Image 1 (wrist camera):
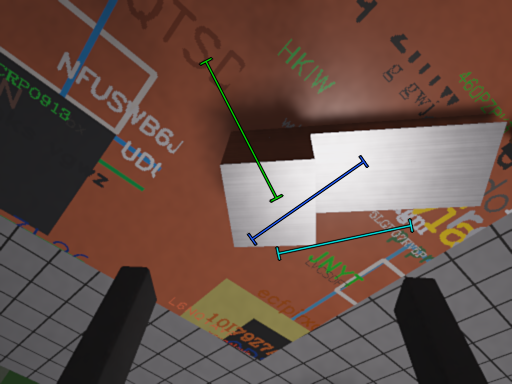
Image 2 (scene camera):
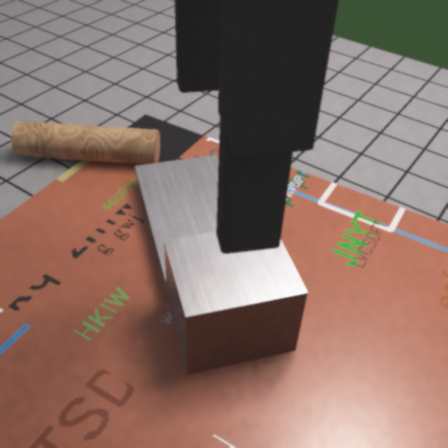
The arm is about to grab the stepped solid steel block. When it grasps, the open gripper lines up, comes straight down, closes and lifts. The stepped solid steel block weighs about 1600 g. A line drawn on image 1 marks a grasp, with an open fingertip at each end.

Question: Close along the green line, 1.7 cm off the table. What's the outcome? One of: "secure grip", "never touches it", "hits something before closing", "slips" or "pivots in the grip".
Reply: hits something before closing
